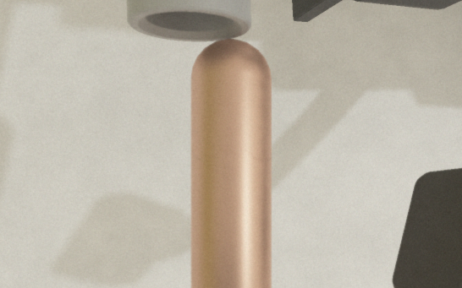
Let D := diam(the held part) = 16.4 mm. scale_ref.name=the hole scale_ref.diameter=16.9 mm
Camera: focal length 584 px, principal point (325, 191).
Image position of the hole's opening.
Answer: (190, 26)
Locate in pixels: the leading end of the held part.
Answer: (231, 40)
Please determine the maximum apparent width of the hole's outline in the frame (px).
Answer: 89 px
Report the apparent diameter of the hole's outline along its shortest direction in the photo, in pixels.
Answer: 24 px
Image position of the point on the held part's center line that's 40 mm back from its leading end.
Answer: (231, 234)
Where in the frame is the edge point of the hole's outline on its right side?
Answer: (234, 28)
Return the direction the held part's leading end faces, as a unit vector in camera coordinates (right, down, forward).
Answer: [0.00, -1.00, 0.00]
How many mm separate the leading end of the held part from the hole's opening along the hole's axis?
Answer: 1.1 mm
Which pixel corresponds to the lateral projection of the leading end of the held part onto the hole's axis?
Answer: (190, 32)
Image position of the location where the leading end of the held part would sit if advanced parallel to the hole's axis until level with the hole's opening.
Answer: (231, 35)
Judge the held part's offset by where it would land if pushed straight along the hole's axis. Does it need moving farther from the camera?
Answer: No.
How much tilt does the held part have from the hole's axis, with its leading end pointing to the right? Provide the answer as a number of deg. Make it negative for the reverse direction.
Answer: 1
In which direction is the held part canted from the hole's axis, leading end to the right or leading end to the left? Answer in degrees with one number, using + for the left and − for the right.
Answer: -1
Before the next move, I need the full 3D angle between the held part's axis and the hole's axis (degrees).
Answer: 1 deg
